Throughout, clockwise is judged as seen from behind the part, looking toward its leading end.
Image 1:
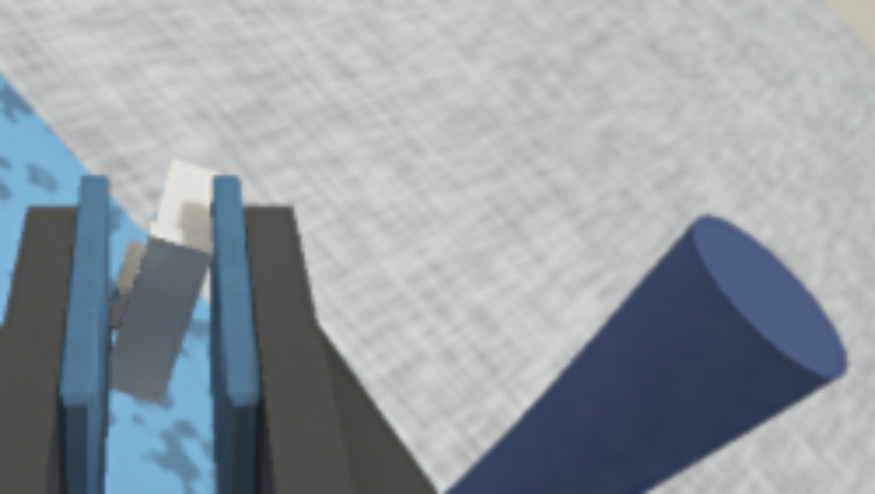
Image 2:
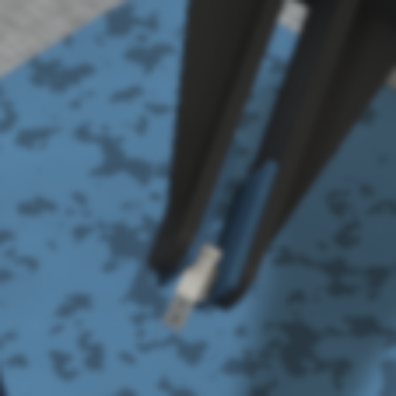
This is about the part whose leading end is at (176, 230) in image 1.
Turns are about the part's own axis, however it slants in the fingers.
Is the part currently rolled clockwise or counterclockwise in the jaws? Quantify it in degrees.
Clockwise, 16°
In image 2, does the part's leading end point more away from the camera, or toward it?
Toward
